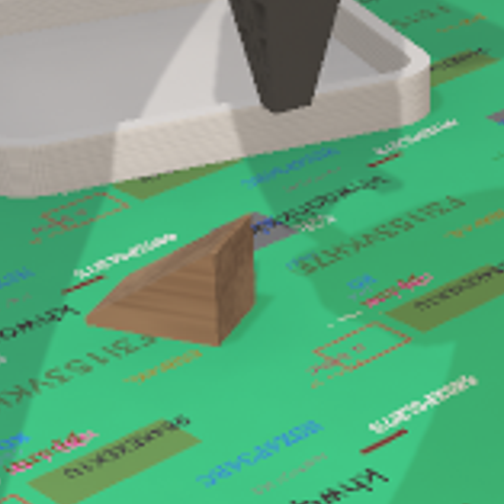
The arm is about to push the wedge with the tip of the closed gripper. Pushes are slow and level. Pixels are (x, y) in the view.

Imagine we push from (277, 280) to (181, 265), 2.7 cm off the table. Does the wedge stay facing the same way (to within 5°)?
No.
